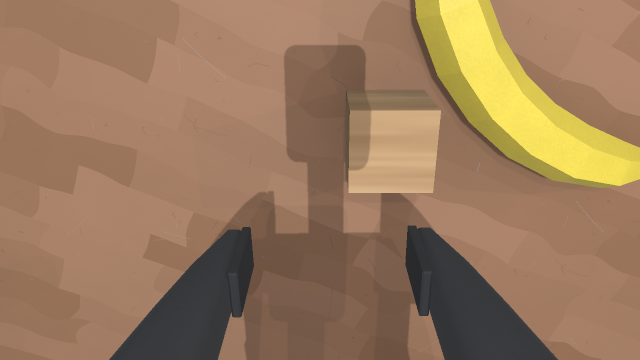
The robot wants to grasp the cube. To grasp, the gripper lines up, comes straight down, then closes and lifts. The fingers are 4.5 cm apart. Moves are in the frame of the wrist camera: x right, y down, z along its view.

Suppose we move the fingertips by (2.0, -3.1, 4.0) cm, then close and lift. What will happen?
It's held firmly, and lifts cleanly.

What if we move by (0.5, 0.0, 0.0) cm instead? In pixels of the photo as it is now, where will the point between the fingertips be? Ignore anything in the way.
(345, 245)

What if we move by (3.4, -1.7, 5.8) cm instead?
(409, 185)

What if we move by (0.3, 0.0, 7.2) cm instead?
(332, 223)

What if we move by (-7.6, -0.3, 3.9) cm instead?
(124, 222)

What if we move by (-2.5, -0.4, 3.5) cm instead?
(258, 221)

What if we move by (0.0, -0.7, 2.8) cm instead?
(327, 214)

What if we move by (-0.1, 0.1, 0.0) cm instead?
(325, 250)

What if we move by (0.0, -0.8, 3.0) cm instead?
(328, 212)
